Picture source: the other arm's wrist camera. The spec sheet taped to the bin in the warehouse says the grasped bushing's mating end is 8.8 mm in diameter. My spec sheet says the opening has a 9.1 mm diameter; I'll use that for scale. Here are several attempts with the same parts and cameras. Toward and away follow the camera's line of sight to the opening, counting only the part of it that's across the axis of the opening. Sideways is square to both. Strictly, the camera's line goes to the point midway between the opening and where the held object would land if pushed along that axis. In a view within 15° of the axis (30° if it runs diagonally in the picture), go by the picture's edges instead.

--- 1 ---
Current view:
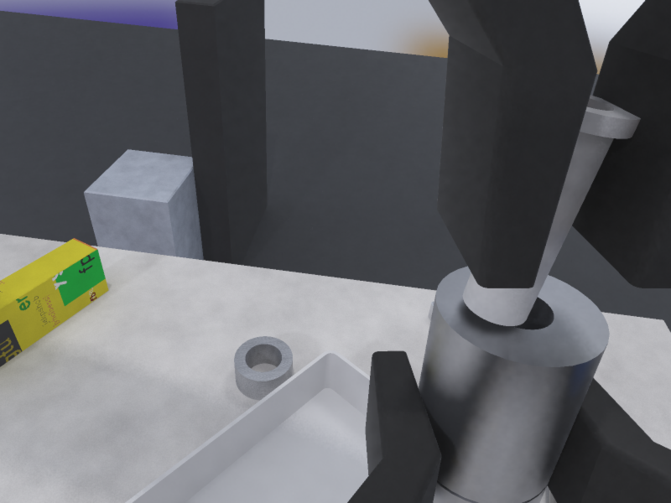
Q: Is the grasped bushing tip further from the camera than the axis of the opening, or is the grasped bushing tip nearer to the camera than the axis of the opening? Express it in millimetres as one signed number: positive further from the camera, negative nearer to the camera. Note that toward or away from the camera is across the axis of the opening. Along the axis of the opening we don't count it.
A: -2.0

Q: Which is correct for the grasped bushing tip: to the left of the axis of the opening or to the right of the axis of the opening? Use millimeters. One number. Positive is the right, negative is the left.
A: -3.2

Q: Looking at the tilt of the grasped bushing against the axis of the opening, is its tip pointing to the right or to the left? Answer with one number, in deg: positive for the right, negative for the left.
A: -7

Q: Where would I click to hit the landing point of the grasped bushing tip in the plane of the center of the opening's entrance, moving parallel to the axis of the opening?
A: (493, 309)

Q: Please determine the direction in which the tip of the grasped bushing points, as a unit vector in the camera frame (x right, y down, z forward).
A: [-0.18, 0.84, 0.50]

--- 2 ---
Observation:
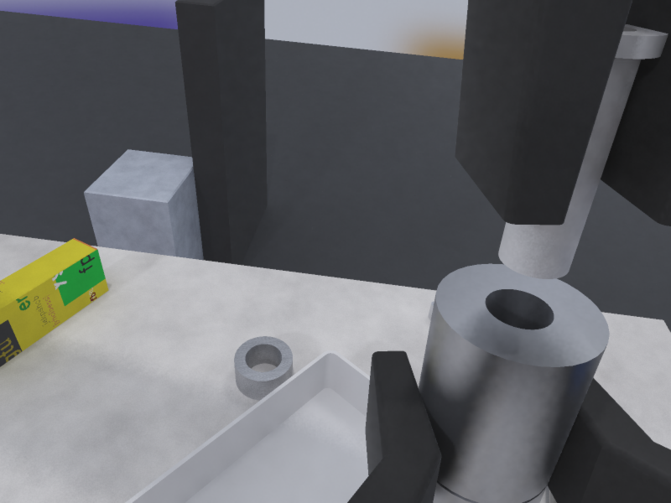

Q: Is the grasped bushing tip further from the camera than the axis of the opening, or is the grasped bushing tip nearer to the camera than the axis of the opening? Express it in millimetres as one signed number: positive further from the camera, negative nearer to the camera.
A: 0.0

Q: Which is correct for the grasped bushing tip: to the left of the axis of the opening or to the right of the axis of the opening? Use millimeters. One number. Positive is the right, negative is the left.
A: 0.0

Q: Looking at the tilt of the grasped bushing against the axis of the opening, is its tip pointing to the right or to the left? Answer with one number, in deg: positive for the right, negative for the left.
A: 0

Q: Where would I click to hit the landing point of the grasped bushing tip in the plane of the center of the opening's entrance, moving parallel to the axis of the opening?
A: (519, 308)

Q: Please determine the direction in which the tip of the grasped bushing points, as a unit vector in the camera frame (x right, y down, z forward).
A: [-0.05, 0.86, 0.51]

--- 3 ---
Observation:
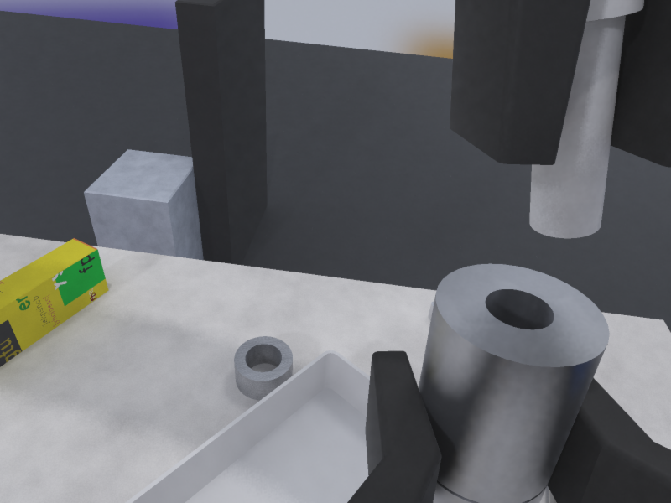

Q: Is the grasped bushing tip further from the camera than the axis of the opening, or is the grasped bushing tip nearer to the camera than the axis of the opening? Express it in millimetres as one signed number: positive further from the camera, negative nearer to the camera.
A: 6.8

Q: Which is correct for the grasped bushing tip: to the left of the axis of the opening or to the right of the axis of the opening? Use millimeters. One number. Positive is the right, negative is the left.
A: 2.3

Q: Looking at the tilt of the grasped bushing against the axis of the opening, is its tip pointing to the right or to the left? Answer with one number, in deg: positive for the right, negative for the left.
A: 11

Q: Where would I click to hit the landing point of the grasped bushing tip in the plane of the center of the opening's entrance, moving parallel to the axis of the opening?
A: (543, 288)

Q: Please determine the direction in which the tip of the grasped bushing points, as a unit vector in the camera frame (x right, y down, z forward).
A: [0.15, 0.86, 0.48]

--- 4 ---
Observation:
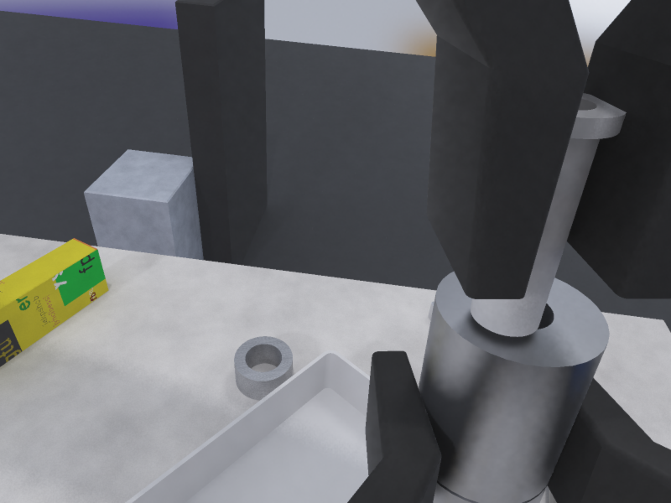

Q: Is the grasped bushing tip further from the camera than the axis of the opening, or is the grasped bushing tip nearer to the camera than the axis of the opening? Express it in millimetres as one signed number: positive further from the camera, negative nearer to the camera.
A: -3.8

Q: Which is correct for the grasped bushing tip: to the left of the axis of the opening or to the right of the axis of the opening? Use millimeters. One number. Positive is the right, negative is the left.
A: -1.6

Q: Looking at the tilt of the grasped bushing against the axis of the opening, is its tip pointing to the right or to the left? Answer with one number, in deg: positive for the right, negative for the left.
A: 0

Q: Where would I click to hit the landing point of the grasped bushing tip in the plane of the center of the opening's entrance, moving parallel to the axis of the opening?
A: (502, 319)

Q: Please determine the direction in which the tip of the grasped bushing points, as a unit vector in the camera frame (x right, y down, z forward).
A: [-0.05, 0.86, 0.51]

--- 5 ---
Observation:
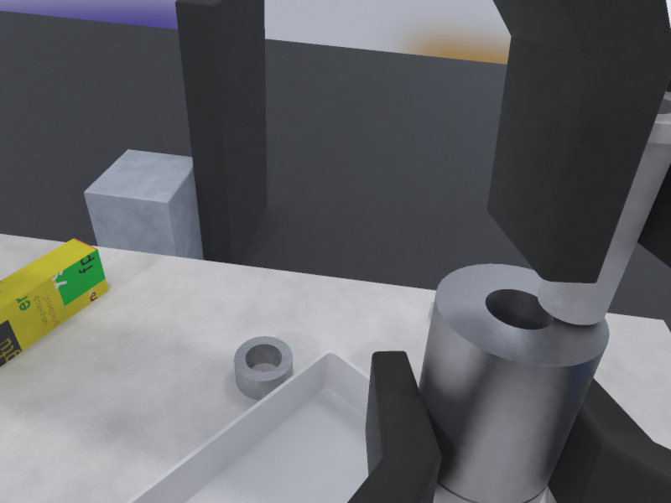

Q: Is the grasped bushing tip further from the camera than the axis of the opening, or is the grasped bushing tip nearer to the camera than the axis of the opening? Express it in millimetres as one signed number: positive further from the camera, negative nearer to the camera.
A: 3.8

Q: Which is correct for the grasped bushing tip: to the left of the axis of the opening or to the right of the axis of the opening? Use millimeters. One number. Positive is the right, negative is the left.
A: 6.0

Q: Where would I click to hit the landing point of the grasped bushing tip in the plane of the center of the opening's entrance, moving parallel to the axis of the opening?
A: (569, 308)

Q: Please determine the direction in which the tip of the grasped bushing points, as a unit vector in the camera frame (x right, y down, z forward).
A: [-0.01, 0.81, 0.58]

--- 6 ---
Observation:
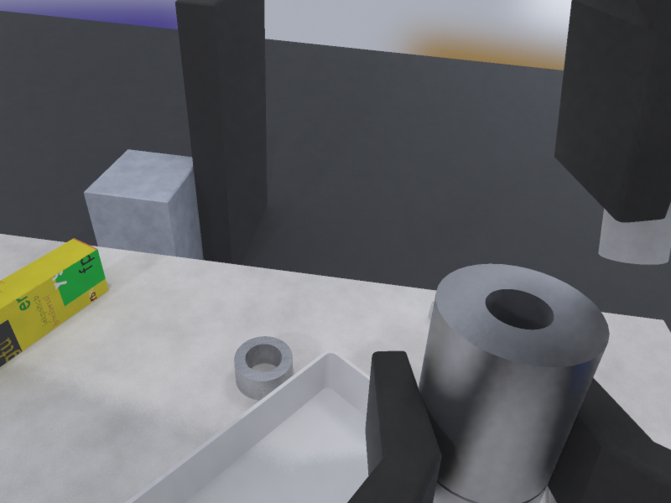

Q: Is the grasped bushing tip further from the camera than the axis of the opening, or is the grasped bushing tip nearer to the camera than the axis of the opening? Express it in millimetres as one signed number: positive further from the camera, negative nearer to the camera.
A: 15.0

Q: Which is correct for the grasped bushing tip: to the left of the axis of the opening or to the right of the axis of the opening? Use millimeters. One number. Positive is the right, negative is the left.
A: 11.4

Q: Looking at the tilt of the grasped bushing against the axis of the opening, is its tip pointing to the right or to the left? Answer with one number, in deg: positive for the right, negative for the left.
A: 11

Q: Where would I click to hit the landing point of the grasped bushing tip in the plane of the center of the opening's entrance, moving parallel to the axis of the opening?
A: (620, 285)

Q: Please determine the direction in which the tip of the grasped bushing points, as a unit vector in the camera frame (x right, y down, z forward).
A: [0.01, 0.97, 0.25]

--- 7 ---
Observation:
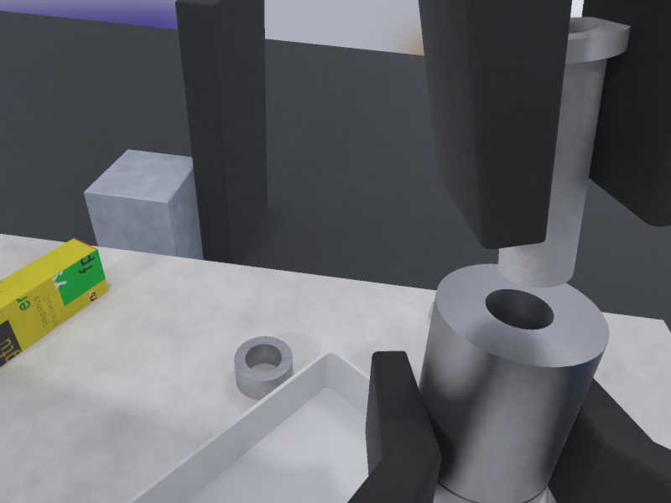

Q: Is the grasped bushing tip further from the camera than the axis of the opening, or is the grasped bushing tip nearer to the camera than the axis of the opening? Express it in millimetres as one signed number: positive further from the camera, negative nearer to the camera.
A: -2.3

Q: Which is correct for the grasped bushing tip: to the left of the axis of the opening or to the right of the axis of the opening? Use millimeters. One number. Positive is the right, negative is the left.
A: 0.4

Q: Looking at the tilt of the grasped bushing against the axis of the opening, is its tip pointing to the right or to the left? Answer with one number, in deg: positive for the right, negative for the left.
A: 8

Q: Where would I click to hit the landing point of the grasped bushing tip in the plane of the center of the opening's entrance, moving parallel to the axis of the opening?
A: (519, 318)

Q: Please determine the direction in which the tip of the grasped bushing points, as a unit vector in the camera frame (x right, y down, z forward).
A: [0.12, 0.85, 0.52]

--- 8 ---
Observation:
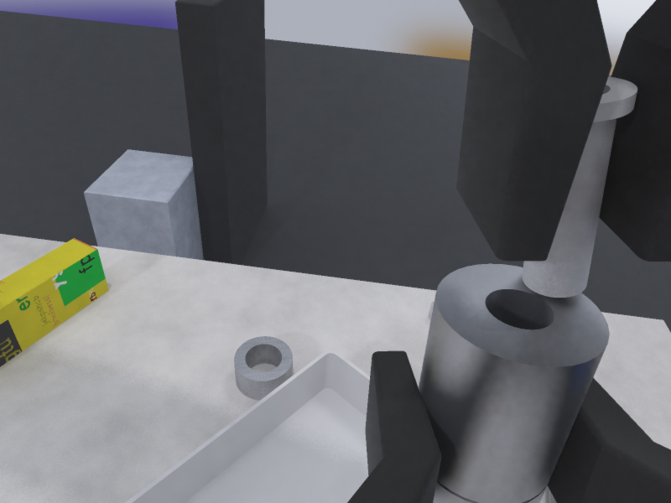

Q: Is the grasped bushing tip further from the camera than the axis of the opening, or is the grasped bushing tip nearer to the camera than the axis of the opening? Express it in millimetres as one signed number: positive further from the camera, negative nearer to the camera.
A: 8.8

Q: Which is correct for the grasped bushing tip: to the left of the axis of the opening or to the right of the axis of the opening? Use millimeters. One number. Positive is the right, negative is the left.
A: 3.2

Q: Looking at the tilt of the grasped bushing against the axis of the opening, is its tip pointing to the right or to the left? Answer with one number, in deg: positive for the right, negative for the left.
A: 8

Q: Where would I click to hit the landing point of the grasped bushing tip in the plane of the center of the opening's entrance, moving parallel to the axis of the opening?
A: (552, 284)

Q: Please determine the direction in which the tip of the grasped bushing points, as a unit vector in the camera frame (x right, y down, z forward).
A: [0.12, 0.84, 0.53]
